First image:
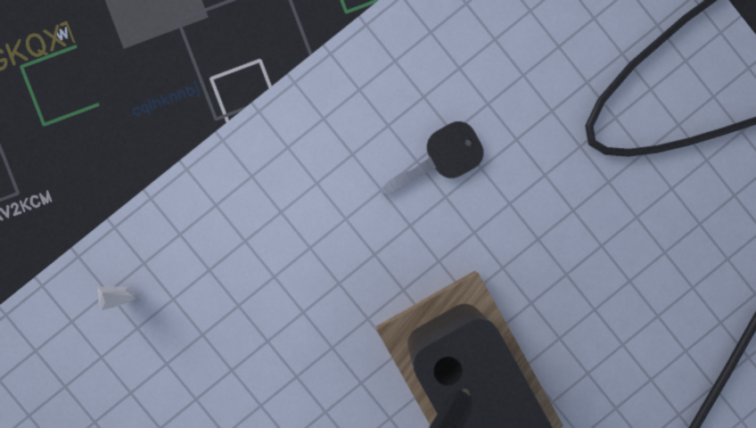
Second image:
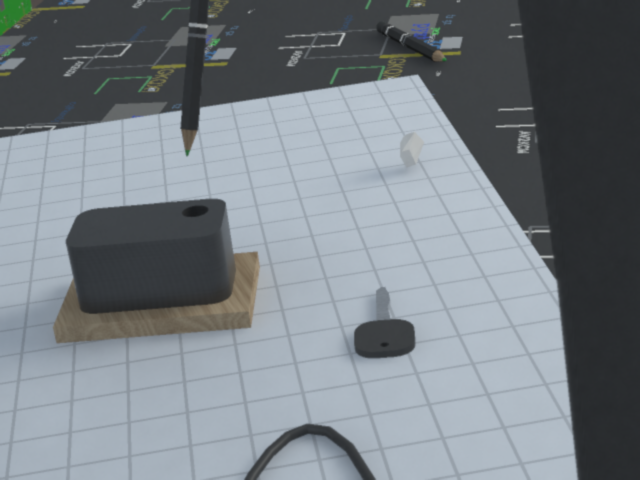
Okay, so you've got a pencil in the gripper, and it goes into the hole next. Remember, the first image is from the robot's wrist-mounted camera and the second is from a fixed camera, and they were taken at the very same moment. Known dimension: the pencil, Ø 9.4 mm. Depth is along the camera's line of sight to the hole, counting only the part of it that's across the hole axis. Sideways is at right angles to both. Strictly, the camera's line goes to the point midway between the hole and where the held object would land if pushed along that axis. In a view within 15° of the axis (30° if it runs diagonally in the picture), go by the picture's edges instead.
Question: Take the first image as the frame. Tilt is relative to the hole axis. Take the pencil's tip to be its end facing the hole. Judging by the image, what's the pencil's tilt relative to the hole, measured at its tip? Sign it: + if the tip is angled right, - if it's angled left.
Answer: 19°

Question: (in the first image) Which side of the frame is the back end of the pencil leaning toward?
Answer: Left

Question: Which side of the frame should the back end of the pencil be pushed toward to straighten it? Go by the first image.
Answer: Right

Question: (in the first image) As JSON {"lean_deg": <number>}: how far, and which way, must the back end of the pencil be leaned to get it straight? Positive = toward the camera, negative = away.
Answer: {"lean_deg": -11}

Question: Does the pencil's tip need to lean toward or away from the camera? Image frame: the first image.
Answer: It needs to lean toward the camera.

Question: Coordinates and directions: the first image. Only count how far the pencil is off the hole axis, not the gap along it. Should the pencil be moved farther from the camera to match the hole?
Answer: Yes

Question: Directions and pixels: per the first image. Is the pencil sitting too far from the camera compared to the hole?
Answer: No

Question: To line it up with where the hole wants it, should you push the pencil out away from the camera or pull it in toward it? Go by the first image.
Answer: Push out

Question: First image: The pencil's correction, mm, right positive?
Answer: -4 mm

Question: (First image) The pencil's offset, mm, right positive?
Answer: 4 mm
